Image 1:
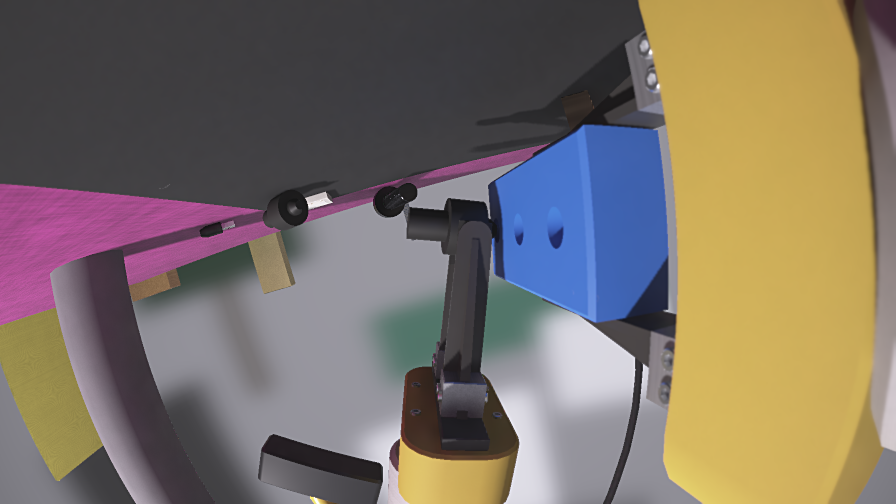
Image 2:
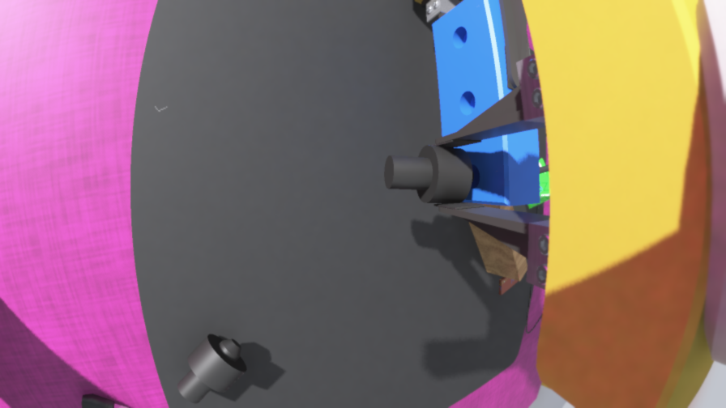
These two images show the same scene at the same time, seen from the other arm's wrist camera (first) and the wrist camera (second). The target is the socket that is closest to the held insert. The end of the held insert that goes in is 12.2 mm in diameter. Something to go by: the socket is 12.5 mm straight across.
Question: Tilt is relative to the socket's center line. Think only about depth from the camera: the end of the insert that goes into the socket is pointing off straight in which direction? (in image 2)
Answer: Toward the camera
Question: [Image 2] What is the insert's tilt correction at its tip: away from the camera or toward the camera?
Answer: The tip needs 9° away from the camera.
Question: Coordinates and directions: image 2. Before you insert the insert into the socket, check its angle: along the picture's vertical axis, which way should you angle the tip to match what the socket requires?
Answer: Up
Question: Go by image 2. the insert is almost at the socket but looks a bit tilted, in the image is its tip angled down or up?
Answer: its tip is angled down.
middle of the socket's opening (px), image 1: [496, 230]
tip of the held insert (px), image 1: [495, 230]
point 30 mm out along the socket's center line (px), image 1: [434, 234]
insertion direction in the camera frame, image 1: [0.99, -0.07, 0.10]
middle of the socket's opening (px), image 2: [471, 176]
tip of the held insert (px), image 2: [470, 176]
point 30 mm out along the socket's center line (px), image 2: [420, 177]
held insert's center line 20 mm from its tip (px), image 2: [434, 174]
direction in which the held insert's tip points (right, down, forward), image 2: [0.98, 0.02, 0.21]
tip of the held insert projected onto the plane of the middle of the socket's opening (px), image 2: [471, 176]
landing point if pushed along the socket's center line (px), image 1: [496, 230]
